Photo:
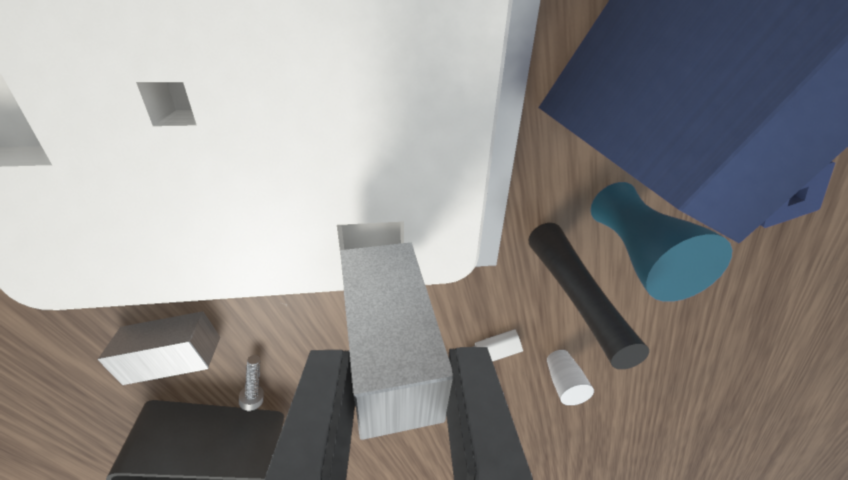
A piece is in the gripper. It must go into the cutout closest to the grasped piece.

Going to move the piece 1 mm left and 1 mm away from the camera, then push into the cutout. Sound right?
Not yet. Tilt the piece's tail end 5.9° left and 6.1° toward the camera, pivoting on its tip. Then make that move, and slide it straight in.

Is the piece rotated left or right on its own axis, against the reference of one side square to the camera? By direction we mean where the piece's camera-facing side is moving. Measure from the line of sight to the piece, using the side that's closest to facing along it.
Right

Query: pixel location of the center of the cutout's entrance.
[372, 250]

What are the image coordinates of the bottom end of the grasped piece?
[377, 270]

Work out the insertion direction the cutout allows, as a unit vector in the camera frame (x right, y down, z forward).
[-0.12, -0.56, 0.82]

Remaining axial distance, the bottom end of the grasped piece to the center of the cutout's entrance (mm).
14 mm

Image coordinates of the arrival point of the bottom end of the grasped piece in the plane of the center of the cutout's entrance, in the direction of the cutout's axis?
[376, 247]
